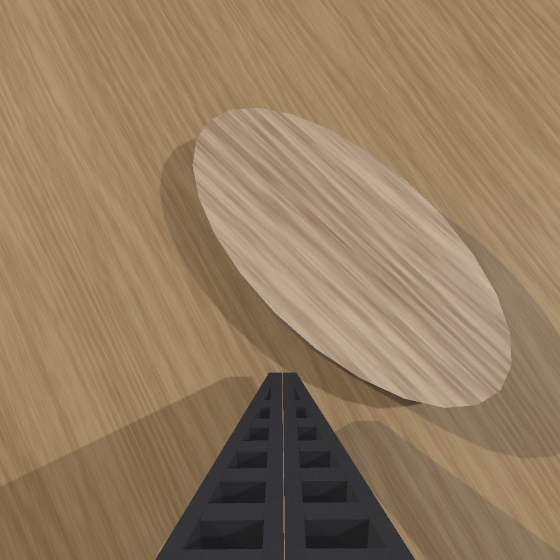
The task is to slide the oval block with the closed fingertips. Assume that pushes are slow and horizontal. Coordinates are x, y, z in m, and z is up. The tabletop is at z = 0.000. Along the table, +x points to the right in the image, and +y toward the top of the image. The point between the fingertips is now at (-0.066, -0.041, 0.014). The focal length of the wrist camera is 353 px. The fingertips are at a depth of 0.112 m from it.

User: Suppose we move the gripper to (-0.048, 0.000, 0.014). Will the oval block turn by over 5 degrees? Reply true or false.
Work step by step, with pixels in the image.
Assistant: The push goes from (282, 388) to (335, 263).
In the image, it goes mostly up.
The center of mass is at (338, 251). Projected to the push's height, it's at (340, 247).
The push's line passes through the center of mass.
Pushing up, through the center of mass, slides it with almost no turn.
Answer: false

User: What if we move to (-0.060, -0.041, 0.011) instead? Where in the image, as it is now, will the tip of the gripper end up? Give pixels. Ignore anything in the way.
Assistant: (300, 388)
